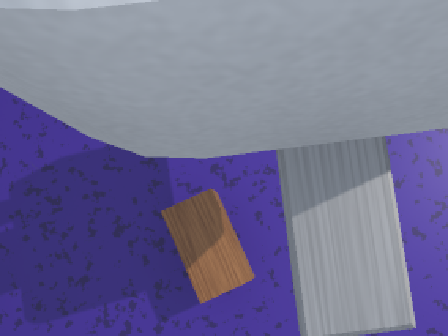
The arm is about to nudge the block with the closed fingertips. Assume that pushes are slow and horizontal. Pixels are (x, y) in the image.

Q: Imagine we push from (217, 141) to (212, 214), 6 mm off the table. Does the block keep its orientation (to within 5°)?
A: Yes.
